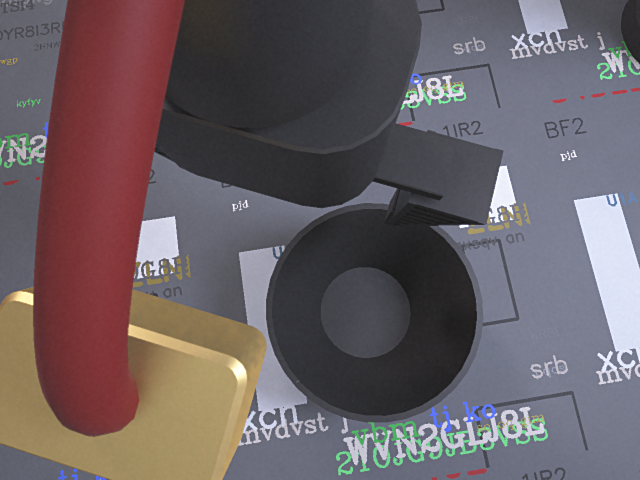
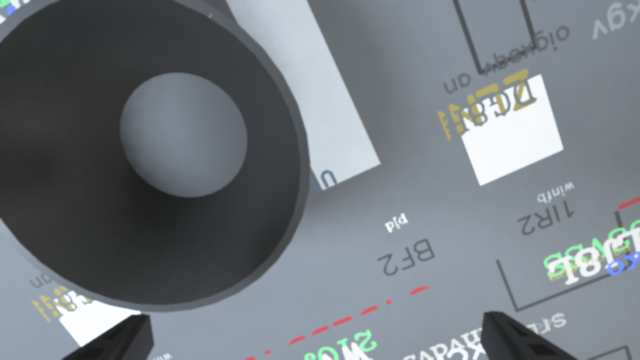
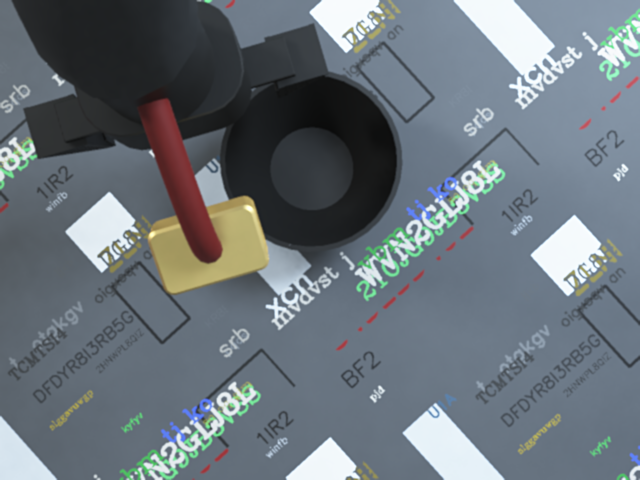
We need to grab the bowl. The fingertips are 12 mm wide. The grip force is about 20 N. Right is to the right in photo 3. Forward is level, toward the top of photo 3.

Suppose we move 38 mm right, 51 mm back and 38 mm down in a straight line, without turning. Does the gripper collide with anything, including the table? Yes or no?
No
